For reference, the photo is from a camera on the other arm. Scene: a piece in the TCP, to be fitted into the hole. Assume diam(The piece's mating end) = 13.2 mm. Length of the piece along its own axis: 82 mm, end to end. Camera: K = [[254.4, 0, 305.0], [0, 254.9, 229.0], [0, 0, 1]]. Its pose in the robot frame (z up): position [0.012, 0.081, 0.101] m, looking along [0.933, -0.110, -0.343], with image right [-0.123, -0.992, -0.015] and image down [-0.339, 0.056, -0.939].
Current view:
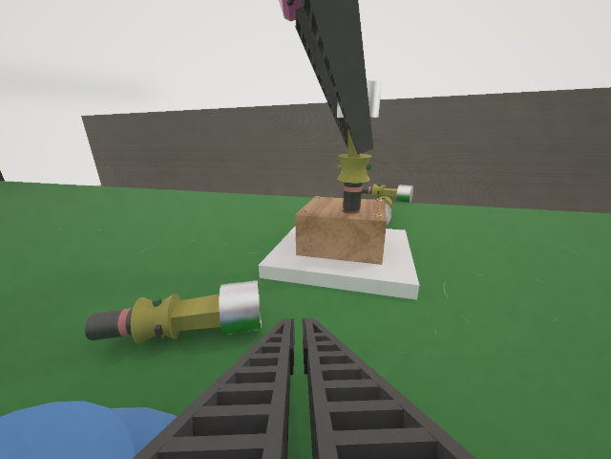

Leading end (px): [351, 208]
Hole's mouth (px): [350, 211]
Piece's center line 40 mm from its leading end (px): [355, 153]
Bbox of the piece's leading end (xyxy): [343, 205, 359, 211]
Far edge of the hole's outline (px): [350, 208]
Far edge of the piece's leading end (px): [351, 205]
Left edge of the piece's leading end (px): [343, 208]
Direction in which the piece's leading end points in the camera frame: [0.01, 0.92, 0.40]
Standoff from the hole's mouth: 3 mm
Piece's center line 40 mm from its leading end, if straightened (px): [354, 153]
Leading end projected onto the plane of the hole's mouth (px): [351, 212]
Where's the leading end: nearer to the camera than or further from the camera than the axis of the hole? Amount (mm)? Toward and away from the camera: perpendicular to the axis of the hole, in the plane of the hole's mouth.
Hard to tell from this view: probably between 7 mm nearer and 5 mm further. I'd look again from closer, or from another side.
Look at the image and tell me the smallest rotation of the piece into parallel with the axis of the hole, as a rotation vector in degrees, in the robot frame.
[0, 4, 0]
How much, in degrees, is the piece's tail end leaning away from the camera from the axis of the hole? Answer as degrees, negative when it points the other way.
-4
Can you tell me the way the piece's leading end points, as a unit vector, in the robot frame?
[0.06, 0.00, -1.00]
